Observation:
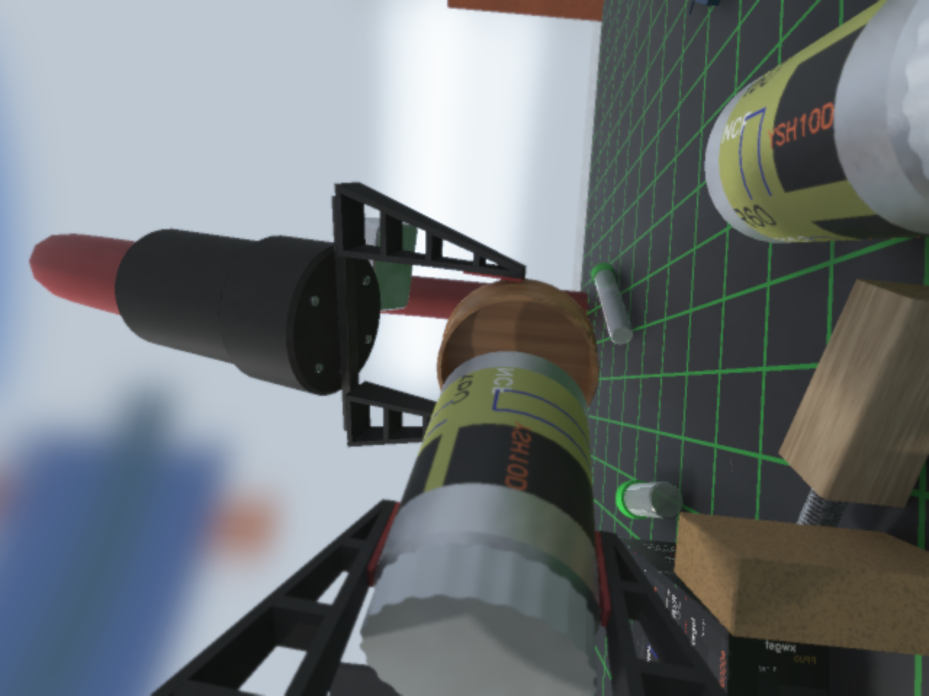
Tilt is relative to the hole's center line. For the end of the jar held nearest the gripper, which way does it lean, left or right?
left
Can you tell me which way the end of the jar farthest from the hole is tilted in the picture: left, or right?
Left
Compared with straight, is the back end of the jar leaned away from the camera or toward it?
Away from the camera
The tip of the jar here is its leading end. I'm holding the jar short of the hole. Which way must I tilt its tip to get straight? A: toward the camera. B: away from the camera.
B
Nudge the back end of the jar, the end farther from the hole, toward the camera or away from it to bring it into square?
Toward the camera
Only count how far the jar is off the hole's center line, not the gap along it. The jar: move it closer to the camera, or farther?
Closer
